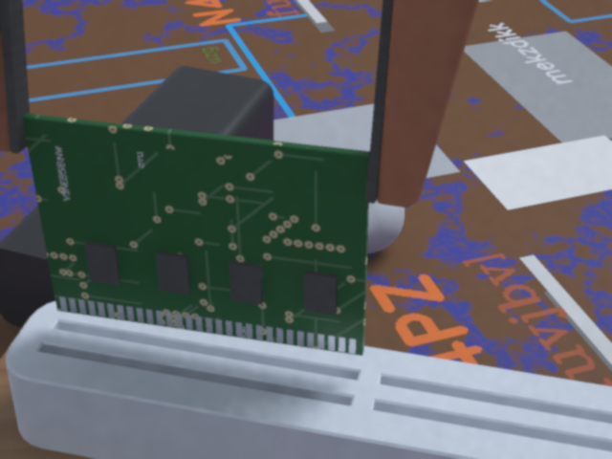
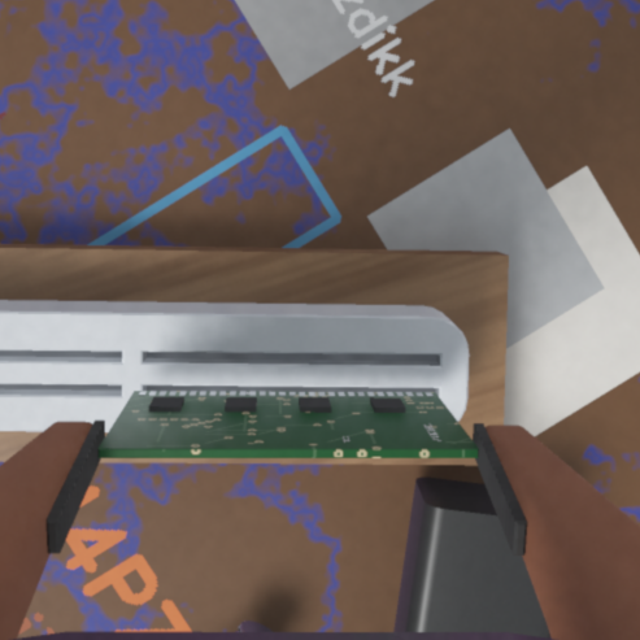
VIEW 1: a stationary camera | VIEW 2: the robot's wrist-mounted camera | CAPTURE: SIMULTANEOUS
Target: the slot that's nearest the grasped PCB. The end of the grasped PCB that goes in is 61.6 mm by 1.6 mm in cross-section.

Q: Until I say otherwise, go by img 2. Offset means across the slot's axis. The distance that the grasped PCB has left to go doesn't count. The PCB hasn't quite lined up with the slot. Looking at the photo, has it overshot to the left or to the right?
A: It has overshot to the left.
